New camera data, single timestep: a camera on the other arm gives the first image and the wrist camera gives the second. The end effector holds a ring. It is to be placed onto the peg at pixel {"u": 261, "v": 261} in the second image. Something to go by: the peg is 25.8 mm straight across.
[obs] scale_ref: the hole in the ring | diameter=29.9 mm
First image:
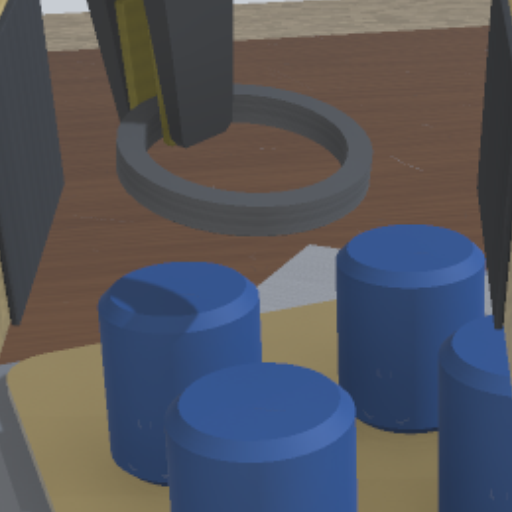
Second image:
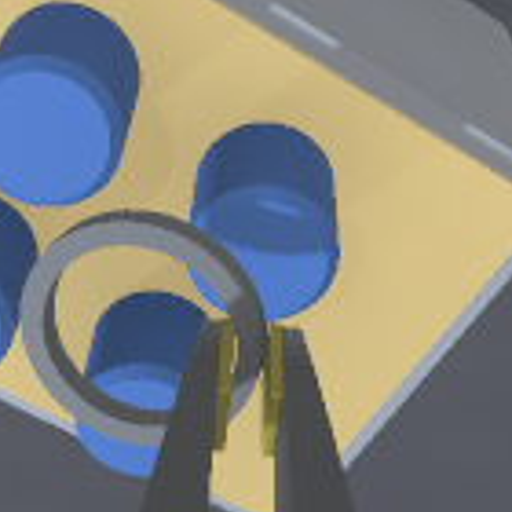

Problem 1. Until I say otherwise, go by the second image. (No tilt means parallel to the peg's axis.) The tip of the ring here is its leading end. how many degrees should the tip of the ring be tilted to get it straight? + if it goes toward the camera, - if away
+3°
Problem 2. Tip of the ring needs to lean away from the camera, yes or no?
No
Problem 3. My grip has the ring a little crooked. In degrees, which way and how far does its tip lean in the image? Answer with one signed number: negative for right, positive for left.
-12°
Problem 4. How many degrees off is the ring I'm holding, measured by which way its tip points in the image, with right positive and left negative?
12°
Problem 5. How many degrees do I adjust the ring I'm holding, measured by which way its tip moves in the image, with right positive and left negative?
-12°
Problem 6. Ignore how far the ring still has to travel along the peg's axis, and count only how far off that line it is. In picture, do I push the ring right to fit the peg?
Yes
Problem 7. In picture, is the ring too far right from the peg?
No
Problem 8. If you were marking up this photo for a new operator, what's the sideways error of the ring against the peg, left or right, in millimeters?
Left, 17 mm
